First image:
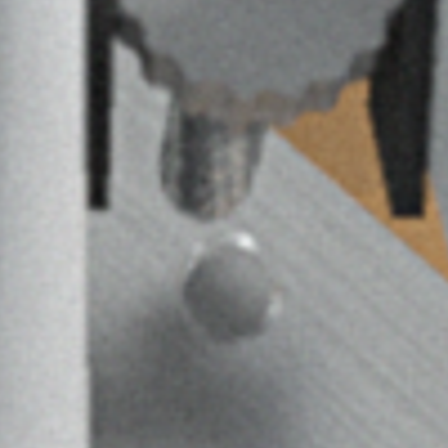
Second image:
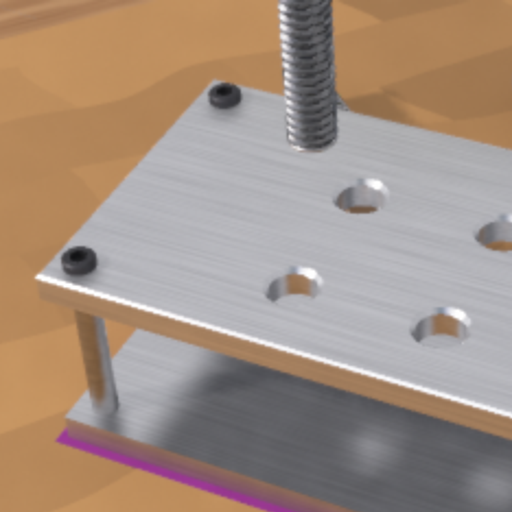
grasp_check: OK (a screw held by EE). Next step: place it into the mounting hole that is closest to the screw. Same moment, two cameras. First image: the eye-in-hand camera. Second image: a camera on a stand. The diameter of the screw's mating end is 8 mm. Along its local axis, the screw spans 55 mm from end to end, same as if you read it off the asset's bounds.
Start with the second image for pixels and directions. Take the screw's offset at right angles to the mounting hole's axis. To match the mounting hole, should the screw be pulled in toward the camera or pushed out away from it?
Pushed out
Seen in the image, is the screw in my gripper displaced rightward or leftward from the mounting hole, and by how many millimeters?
Rightward, 4.6 mm
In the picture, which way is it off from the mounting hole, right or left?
right
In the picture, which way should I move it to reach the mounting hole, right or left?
left
